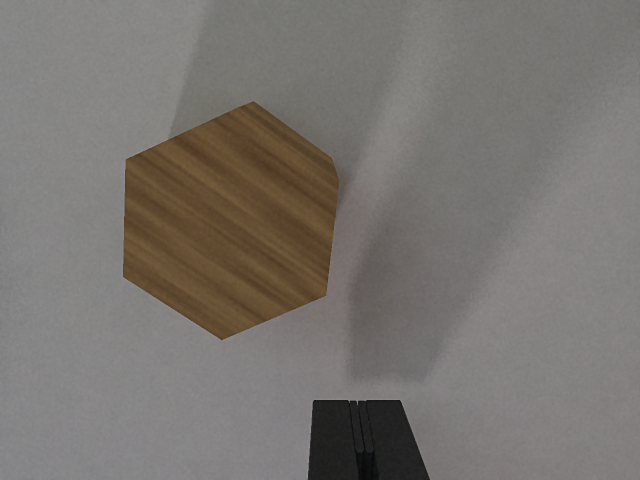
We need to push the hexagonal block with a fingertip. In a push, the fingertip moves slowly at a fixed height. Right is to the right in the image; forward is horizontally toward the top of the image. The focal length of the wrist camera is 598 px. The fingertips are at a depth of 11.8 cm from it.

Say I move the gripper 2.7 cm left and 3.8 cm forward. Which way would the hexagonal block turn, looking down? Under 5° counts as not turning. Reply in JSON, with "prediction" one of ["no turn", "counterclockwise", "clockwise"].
{"prediction": "clockwise"}
